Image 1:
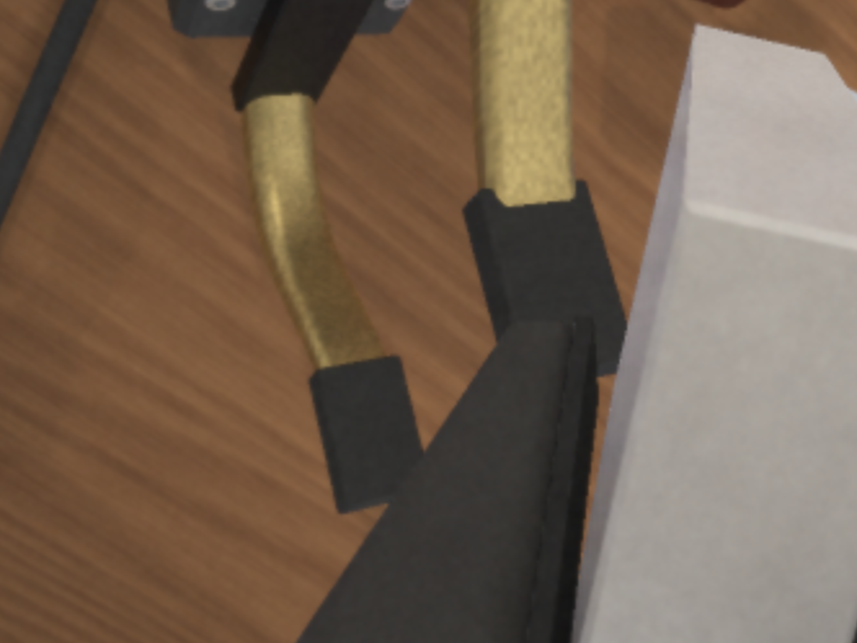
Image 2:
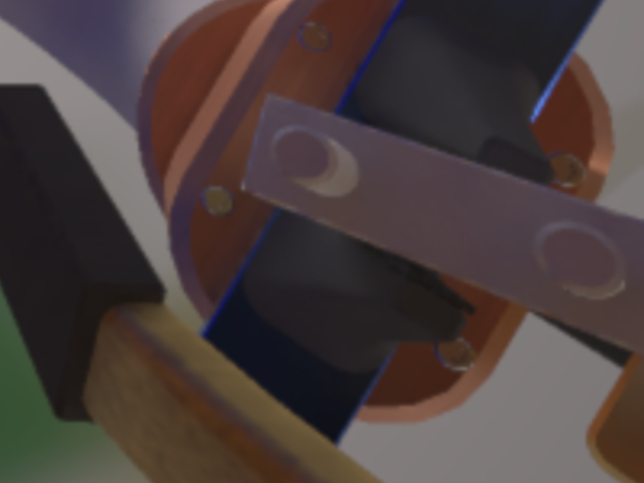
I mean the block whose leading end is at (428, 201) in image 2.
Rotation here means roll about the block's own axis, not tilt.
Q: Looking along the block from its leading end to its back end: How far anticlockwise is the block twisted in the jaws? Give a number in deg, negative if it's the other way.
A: 13
